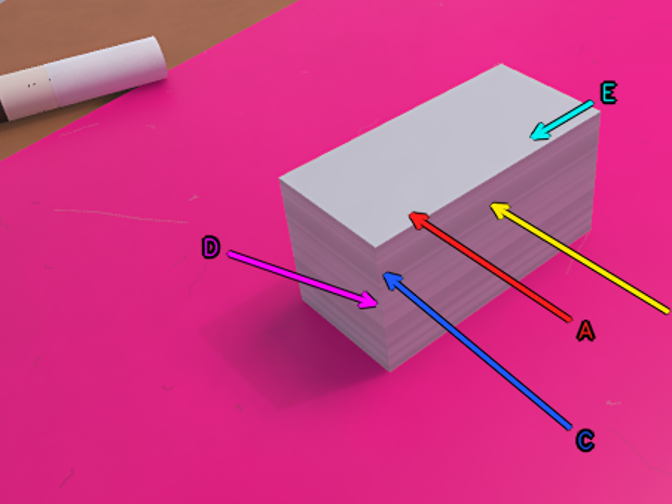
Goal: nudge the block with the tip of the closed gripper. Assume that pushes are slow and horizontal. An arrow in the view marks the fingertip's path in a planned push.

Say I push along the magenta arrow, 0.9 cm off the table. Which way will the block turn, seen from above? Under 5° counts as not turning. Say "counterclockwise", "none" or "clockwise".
counterclockwise
